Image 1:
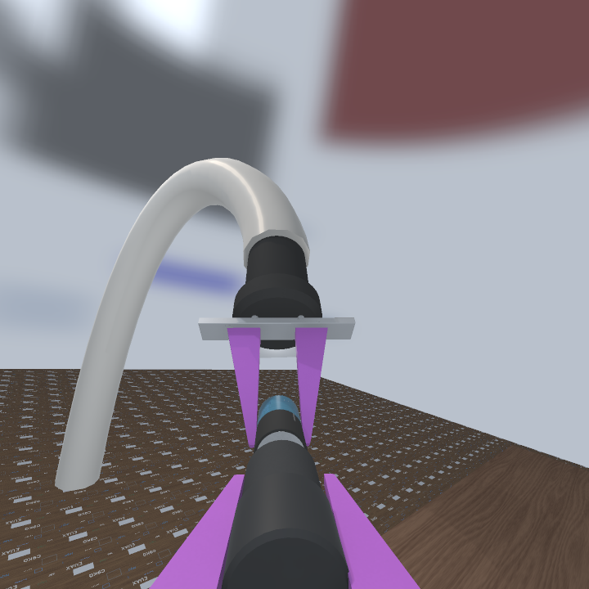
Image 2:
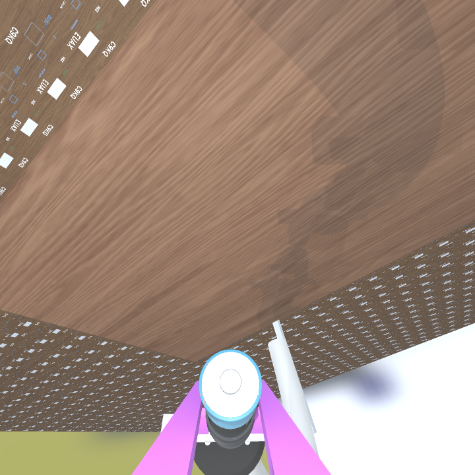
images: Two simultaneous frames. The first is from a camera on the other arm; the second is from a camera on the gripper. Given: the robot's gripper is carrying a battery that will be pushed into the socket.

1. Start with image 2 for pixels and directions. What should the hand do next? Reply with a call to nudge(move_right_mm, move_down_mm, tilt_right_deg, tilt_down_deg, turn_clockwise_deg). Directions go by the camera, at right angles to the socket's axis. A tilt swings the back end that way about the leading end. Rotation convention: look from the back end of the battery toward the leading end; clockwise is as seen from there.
nudge(-0.2, -0.4, 0, 0, 0)
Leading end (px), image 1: (280, 456)
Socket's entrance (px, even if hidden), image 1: (281, 474)
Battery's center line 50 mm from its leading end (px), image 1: (278, 415)
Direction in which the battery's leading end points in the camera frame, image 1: [0.06, 0.00, -1.00]
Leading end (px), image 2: (230, 404)
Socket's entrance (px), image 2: (230, 408)
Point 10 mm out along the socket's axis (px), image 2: (230, 405)
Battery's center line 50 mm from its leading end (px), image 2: (230, 381)
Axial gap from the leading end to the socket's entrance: 14.1 mm
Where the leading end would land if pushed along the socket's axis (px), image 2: (230, 409)
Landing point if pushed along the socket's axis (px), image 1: (281, 474)
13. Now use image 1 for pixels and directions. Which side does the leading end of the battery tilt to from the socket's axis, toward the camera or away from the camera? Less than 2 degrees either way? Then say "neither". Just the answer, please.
neither
